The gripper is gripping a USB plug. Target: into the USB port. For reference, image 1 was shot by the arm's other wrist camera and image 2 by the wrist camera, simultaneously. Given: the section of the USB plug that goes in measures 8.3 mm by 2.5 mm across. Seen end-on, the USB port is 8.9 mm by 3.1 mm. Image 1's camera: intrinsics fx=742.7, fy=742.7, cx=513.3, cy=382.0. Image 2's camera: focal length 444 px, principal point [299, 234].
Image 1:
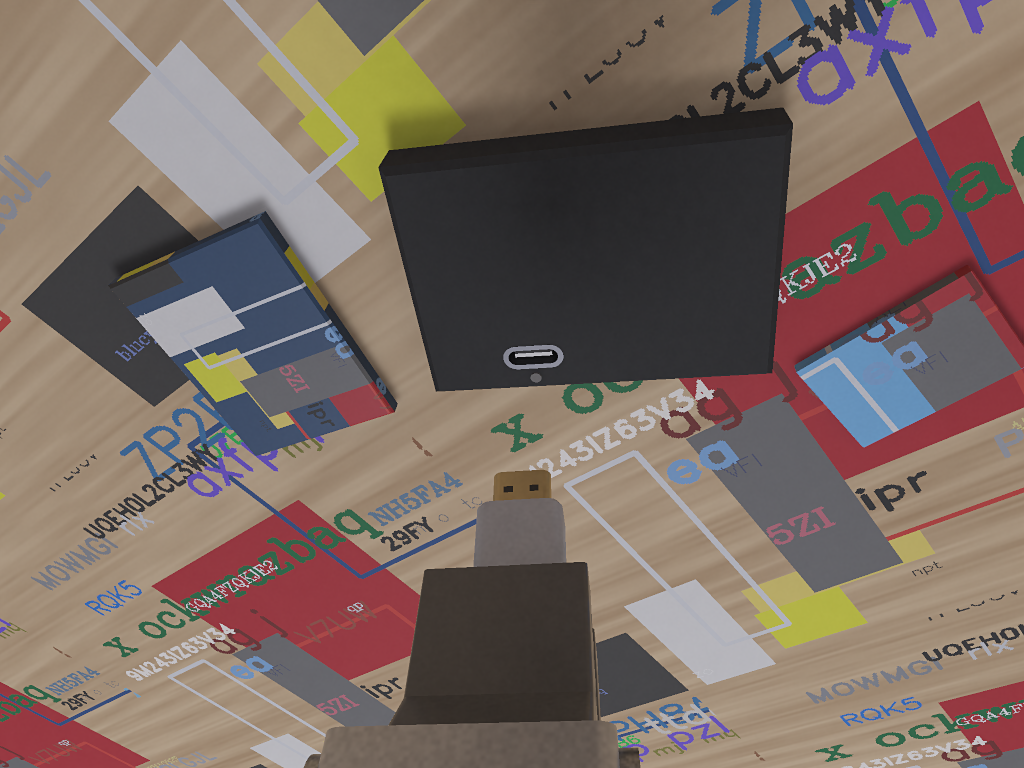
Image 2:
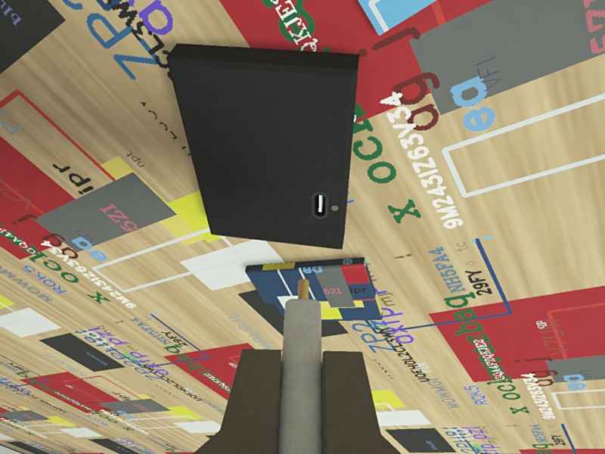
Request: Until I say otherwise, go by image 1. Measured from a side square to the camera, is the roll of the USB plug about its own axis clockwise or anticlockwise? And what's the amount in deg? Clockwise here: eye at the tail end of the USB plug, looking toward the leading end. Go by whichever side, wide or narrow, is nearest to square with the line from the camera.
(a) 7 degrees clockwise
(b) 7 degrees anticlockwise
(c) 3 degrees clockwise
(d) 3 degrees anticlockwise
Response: b
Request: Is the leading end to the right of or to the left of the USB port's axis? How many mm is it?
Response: right, 0.6 mm
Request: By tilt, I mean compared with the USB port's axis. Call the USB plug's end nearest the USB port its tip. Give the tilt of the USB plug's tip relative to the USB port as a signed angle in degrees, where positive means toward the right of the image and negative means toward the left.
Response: -5°
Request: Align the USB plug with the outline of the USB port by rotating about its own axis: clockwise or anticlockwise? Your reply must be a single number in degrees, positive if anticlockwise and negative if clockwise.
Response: 1
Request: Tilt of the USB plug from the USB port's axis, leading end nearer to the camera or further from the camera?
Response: nearer
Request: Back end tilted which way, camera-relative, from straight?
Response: Away from the camera.
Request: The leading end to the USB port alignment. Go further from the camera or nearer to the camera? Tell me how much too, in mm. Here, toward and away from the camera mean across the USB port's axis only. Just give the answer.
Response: further, 0.1 mm
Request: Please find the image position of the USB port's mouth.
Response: [533, 357]
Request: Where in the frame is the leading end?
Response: [522, 475]
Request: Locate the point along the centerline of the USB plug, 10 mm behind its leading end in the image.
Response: [521, 533]
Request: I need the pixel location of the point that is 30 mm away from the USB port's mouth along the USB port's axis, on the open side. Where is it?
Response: [518, 476]
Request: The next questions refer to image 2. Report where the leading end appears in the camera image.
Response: [303, 288]
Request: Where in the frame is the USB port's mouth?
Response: [319, 205]
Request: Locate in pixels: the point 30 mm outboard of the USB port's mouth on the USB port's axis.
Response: [303, 291]
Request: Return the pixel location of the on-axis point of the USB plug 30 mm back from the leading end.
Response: [300, 411]
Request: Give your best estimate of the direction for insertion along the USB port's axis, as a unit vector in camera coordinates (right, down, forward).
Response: [0.17, -0.74, 0.66]
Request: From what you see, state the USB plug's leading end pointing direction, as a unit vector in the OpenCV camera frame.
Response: [0.02, -0.71, 0.70]
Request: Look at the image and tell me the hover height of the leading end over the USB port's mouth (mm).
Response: 29.6 mm
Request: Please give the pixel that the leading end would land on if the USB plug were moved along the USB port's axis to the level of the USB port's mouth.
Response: [320, 204]
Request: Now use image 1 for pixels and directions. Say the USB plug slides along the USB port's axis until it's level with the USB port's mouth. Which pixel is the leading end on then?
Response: [536, 356]
